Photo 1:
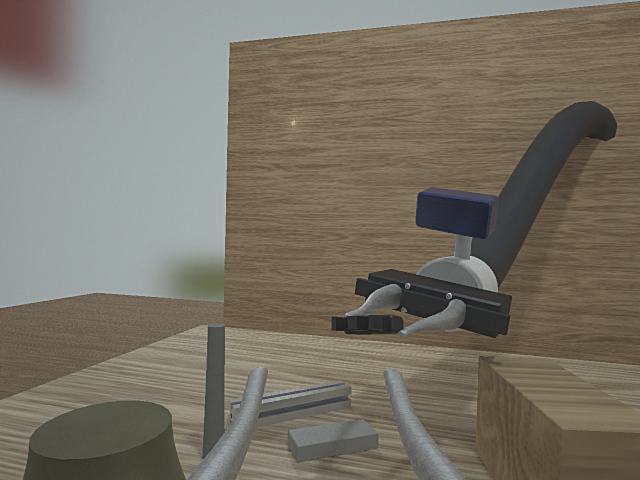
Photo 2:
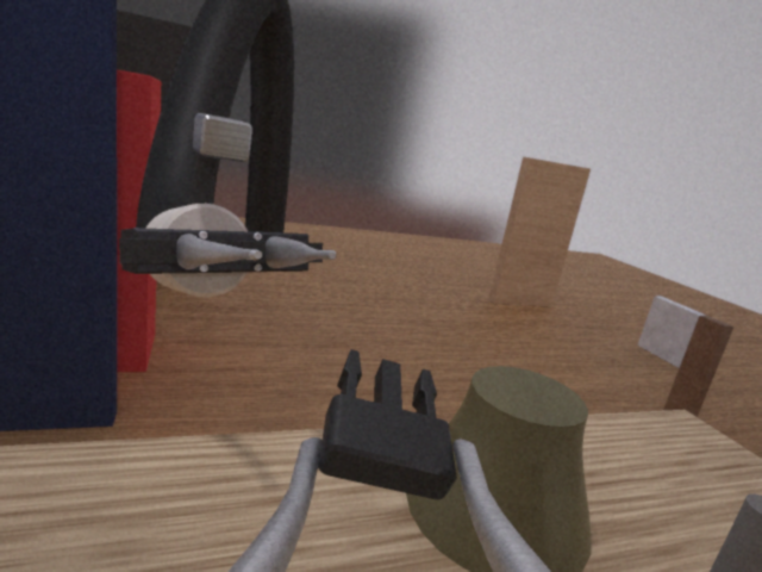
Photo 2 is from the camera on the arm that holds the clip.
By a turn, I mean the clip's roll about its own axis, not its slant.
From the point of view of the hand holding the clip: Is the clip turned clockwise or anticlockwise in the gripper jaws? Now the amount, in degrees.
17° clockwise
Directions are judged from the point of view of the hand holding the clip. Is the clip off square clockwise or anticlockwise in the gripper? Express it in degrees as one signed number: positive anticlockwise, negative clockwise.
-17
